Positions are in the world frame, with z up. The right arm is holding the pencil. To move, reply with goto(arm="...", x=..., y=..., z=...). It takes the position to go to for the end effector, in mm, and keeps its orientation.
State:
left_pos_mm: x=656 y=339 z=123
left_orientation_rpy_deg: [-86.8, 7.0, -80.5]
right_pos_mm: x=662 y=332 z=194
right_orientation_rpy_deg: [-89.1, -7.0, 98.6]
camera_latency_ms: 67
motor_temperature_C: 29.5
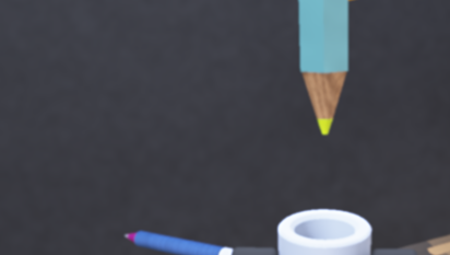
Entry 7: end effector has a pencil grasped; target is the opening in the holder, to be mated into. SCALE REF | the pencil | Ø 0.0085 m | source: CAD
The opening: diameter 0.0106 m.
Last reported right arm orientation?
[-89.1, -7.0, 98.6]

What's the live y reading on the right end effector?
332 mm

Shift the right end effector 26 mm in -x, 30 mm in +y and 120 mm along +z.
goto(arm="right", x=636, y=362, z=314)
